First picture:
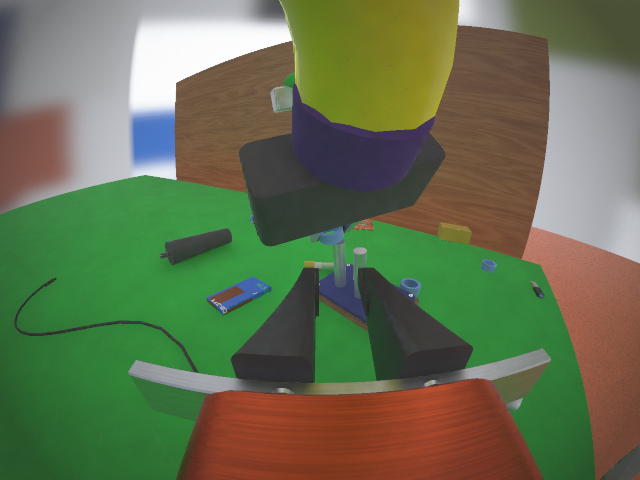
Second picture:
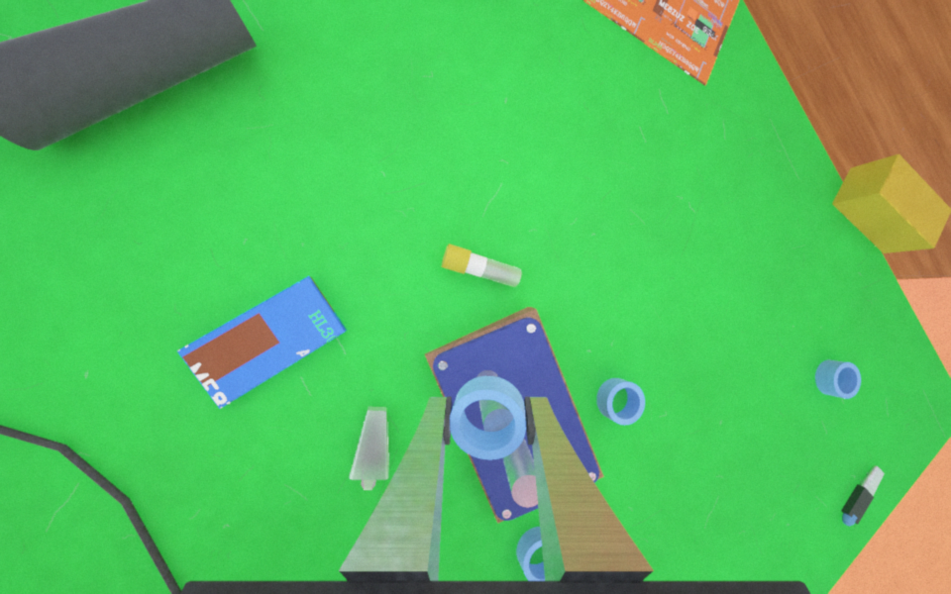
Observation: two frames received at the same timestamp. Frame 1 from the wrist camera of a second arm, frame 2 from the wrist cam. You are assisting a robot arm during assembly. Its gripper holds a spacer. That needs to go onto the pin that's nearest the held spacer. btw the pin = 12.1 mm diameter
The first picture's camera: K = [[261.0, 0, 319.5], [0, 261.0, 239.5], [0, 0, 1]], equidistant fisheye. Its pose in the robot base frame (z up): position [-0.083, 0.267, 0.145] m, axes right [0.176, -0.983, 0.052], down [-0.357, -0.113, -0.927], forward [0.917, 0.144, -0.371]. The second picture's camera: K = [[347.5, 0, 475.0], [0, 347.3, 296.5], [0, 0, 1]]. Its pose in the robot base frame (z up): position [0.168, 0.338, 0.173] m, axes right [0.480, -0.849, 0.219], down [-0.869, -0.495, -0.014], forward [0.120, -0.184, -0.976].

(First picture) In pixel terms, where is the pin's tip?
(338, 241)
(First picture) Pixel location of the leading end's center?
(331, 236)
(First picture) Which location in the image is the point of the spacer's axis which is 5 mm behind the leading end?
(330, 232)
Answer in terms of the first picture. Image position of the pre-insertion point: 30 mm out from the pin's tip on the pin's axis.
(336, 212)
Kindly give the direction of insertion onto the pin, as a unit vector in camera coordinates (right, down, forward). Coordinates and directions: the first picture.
[0.08, 0.87, 0.48]
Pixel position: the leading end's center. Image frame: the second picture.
(489, 408)
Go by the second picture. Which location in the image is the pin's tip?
(500, 425)
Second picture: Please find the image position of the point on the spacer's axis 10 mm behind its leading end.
(487, 423)
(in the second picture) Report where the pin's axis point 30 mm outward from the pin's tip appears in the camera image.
(514, 472)
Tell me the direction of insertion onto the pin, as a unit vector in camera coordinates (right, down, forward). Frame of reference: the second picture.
[-0.05, -0.06, 1.00]
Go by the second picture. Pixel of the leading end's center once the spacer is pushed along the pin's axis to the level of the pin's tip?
(488, 405)
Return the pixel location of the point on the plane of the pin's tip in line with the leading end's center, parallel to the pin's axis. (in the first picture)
(331, 239)
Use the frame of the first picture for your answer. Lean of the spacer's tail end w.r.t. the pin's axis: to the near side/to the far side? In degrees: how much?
near side, 10.4°
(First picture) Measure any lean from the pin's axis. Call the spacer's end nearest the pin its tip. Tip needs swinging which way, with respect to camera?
Toward the camera.
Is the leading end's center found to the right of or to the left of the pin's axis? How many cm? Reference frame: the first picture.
left, 0.66 cm
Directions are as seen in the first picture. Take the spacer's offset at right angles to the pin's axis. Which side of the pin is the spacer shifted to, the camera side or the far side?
The far side, 5.2 mm.
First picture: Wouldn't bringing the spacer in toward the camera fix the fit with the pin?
Yes
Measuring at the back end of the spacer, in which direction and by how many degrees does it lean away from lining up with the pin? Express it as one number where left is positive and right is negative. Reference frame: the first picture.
+5.5°
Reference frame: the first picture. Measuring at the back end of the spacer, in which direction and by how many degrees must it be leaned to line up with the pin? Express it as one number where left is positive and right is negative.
-5.5°
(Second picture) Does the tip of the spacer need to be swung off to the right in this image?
No.
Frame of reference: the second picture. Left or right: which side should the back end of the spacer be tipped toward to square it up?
Right
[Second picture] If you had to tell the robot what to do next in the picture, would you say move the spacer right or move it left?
I'd say move it right.
